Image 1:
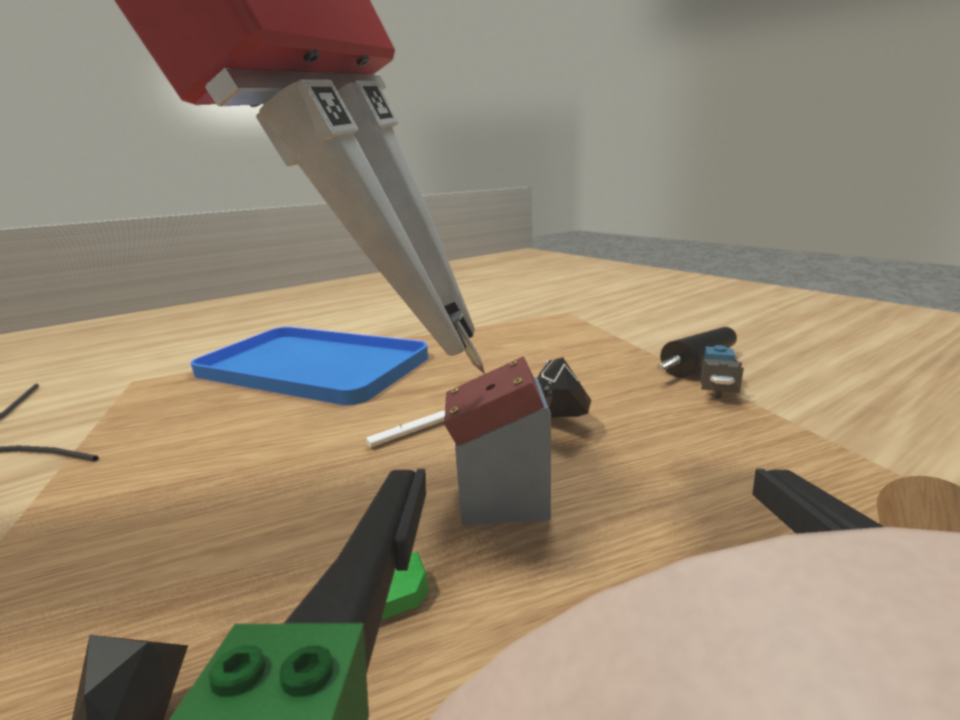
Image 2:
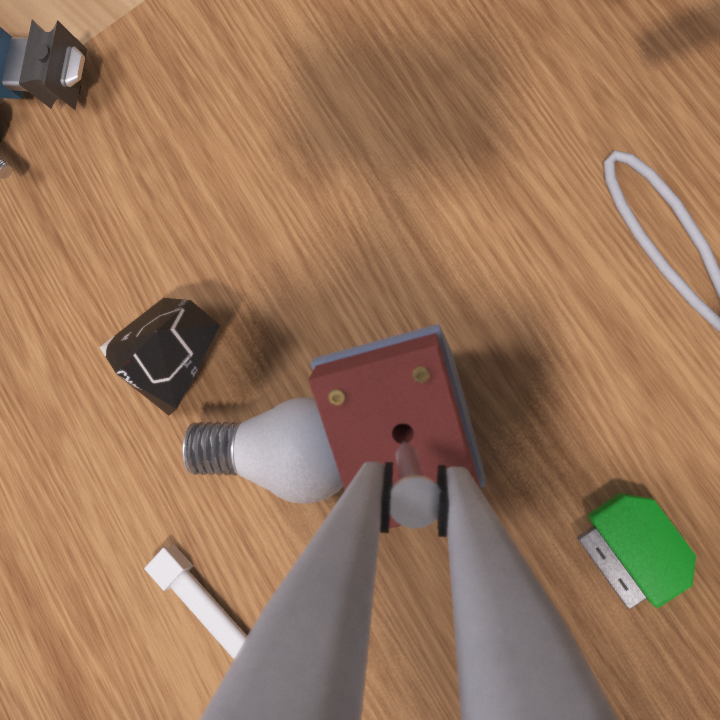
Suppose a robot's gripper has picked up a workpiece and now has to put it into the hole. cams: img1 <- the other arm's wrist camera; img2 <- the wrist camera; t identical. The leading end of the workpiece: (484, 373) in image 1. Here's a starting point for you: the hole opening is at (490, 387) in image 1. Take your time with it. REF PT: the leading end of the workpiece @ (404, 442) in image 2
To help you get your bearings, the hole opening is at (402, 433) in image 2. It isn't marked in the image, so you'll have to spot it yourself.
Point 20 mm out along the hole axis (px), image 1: (470, 349)
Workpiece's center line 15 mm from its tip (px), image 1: (467, 346)
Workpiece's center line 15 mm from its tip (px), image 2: (409, 470)
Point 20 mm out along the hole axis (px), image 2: (400, 468)
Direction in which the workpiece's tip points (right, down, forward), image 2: [-0.01, -0.27, 0.96]
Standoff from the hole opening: 7.5 mm
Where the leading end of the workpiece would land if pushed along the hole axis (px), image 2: (404, 430)
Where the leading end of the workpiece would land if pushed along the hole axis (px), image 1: (491, 387)
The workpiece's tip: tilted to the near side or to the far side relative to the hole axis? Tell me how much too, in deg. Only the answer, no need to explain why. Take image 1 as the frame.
4.5° to the far side
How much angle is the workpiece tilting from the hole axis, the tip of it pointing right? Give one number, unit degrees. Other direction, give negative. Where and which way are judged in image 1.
2.8
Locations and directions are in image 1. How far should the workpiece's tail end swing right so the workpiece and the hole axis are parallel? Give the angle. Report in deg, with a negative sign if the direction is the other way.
2.8
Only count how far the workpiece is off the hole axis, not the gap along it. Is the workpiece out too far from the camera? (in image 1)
No
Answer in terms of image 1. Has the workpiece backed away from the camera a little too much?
No
